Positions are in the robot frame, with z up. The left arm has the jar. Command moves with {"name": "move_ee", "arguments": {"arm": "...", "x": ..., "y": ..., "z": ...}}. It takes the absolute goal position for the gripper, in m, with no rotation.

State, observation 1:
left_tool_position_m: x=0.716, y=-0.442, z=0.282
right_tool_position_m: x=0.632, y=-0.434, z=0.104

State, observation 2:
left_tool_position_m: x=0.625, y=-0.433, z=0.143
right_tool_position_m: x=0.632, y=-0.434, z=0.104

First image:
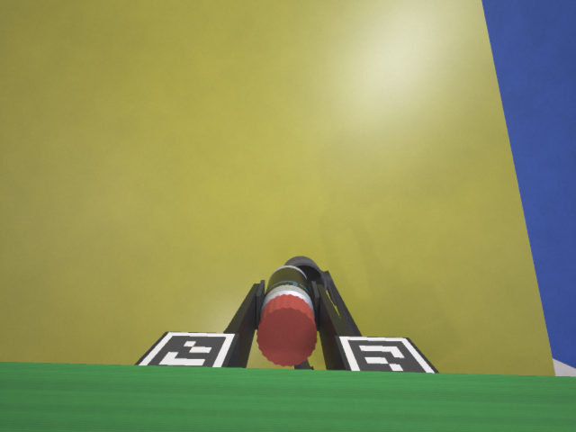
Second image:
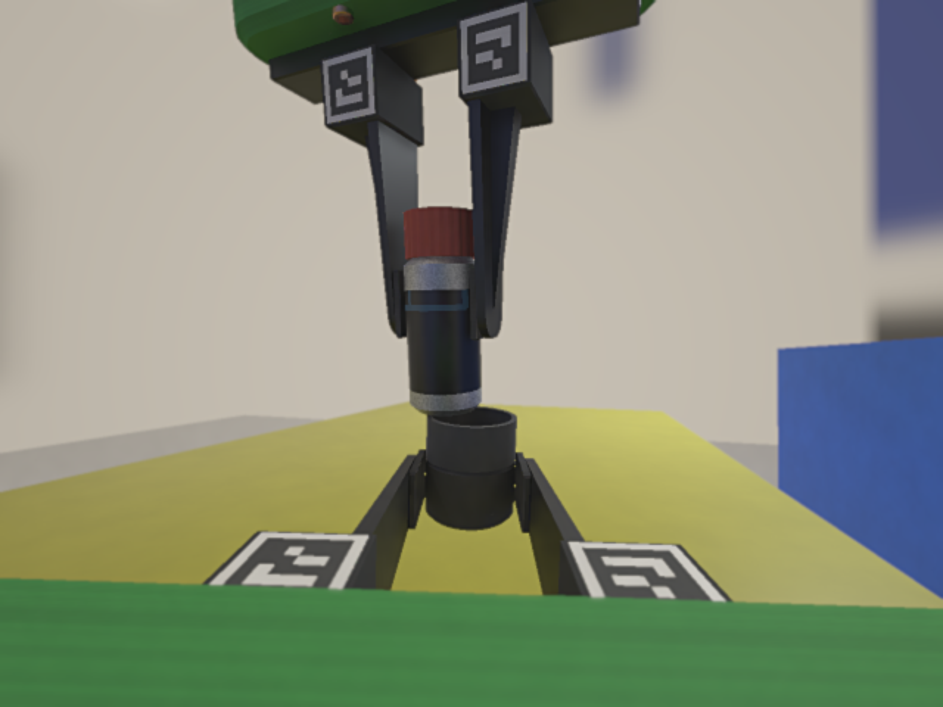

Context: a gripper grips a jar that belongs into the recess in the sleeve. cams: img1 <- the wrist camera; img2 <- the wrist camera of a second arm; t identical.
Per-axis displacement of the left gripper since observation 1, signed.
x=-0.091, y=0.009, z=-0.139
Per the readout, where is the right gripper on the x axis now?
0.632
